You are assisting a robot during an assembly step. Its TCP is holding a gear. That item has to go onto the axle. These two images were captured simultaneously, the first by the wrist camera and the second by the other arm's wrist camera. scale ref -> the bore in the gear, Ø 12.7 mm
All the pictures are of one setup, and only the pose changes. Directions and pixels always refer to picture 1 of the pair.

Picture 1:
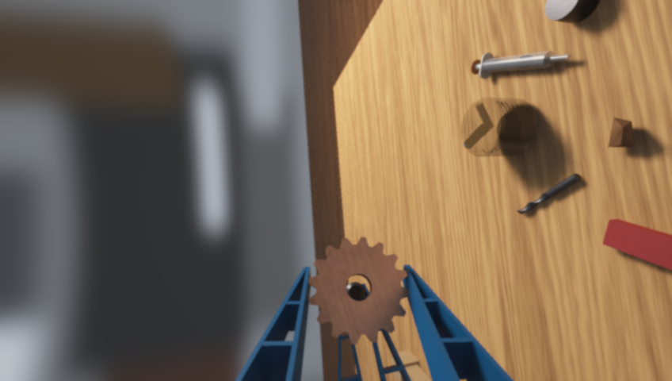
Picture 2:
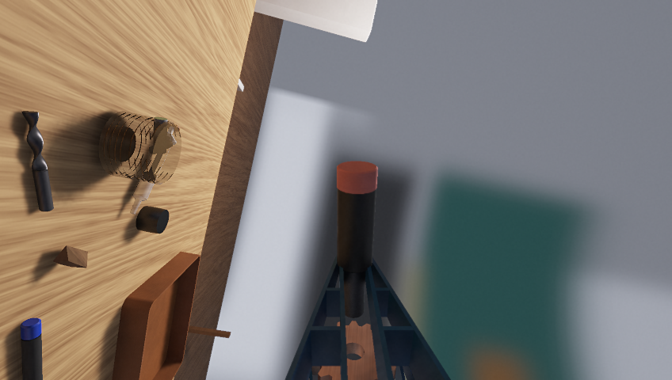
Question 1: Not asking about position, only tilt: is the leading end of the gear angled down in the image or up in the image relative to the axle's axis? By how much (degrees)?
5 degrees up

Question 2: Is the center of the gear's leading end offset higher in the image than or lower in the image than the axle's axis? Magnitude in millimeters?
1.8 mm lower

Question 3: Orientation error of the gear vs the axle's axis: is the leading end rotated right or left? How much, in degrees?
2 degrees left

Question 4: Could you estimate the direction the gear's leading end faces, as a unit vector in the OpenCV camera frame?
[-0.03, 0.37, 0.93]

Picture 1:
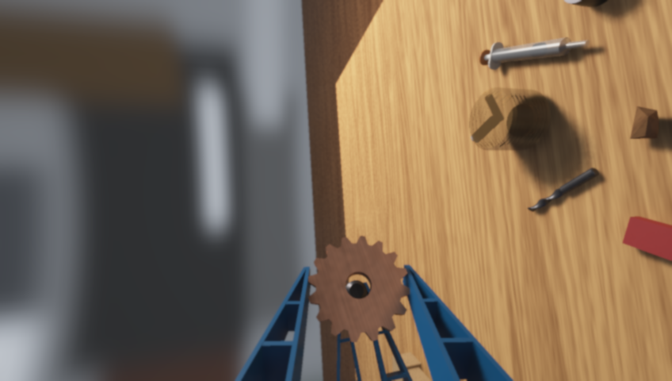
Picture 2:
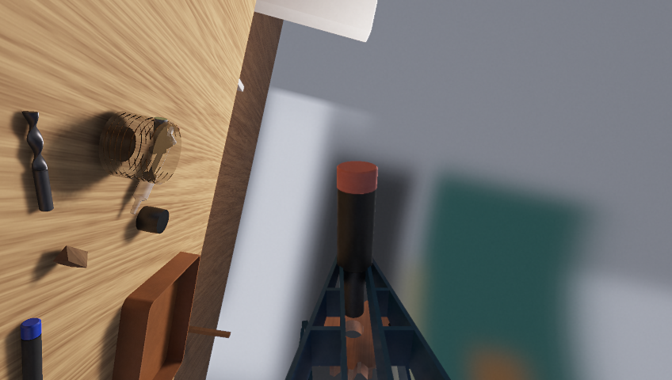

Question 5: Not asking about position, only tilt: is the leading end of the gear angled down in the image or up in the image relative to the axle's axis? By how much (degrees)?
0 degrees

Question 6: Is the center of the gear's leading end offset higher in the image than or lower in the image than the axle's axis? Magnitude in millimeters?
0.0 mm

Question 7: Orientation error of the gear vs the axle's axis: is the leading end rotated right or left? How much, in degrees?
0 degrees

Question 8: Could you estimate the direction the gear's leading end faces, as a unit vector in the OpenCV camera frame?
[0.01, 0.44, 0.90]

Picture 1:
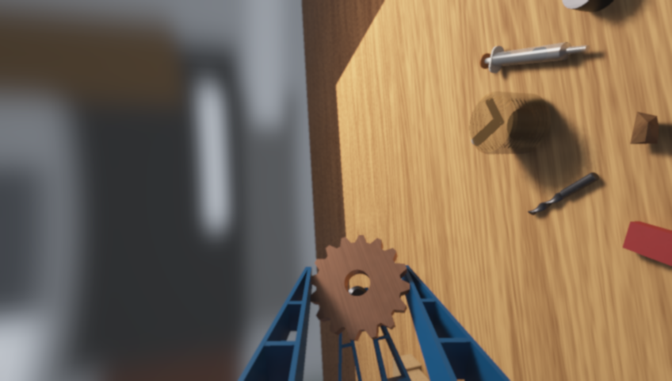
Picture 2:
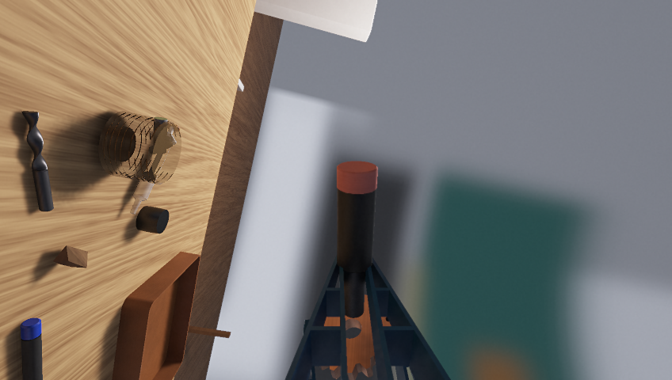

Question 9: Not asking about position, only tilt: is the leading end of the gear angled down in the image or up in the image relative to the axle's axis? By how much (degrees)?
5 degrees down

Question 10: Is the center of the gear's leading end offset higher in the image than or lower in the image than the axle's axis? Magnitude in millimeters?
3.1 mm higher

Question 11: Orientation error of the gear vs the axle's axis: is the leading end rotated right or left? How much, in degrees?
13 degrees right

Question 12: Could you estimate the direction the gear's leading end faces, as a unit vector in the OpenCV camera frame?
[0.24, 0.51, 0.83]

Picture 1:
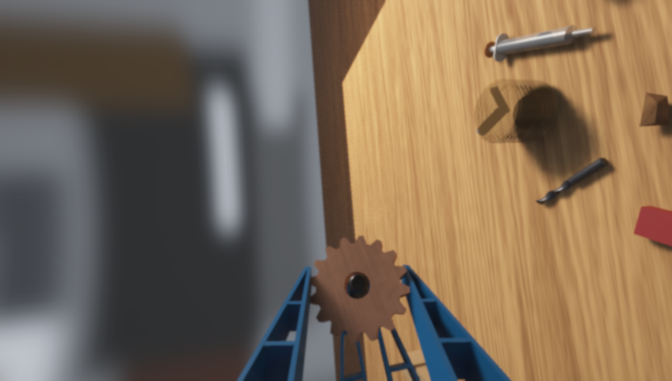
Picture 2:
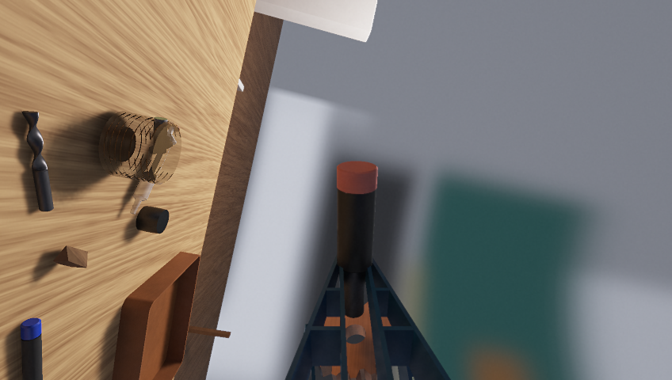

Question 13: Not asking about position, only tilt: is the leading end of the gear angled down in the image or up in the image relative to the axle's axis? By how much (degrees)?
0 degrees

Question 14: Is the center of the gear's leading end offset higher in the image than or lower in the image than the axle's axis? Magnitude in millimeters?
4.2 mm lower

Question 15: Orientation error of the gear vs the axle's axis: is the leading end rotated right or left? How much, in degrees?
9 degrees right

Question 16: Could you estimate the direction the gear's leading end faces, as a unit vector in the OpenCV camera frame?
[0.21, 0.43, 0.88]

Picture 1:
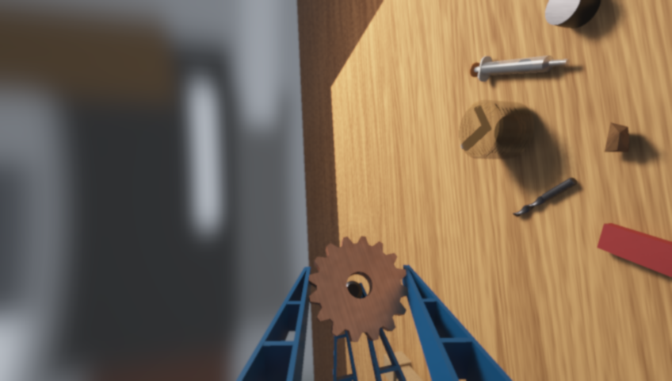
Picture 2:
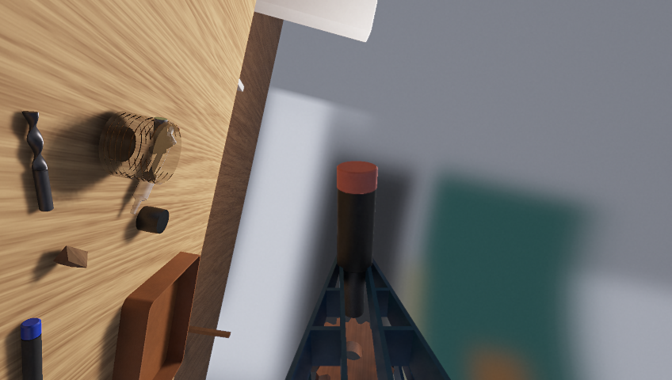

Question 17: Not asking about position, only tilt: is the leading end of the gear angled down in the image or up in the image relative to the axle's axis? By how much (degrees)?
0 degrees

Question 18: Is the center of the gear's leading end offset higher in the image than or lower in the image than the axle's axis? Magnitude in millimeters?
2.0 mm lower

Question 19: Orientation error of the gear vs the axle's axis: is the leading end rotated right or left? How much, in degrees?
5 degrees left

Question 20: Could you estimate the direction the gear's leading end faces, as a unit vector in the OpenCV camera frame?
[-0.11, 0.45, 0.89]
